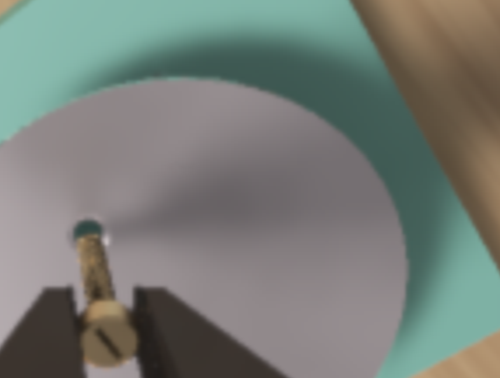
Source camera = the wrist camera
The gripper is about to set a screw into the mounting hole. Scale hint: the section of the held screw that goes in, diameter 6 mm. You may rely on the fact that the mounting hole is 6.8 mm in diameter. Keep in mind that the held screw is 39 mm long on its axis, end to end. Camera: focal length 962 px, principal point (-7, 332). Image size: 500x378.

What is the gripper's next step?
It's lined up and straight, so slide it straight in.

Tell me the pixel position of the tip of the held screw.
(90, 246)

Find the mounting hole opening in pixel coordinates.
(88, 234)

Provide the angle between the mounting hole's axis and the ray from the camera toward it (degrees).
27

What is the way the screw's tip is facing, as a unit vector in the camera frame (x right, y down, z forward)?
[0.00, -0.53, 0.85]

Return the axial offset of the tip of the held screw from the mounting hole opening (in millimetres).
5.6

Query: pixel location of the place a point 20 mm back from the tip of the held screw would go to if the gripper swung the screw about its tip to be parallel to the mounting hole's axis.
(99, 292)

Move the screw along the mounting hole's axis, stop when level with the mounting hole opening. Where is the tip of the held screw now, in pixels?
(88, 234)
